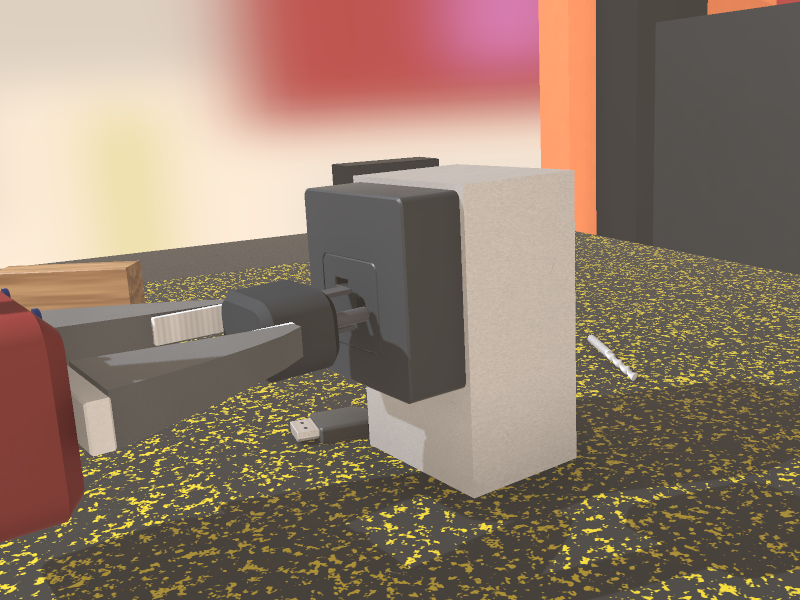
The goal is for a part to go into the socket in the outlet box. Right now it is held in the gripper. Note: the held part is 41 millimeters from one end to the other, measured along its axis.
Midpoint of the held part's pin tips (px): (357, 310)
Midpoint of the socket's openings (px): (350, 302)
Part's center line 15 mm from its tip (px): (317, 319)
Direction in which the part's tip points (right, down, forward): [0.83, -0.19, 0.53]
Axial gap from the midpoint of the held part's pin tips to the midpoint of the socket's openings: 1 mm
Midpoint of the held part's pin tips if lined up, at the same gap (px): (347, 303)
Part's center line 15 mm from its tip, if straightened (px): (318, 318)
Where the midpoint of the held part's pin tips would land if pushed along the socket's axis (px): (360, 309)
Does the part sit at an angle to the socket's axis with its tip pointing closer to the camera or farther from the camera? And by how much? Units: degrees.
2 degrees closer
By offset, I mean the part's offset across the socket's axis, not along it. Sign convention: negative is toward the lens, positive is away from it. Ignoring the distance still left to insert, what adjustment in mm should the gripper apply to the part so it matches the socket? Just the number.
5
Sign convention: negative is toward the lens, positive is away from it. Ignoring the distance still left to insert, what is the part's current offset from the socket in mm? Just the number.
-5
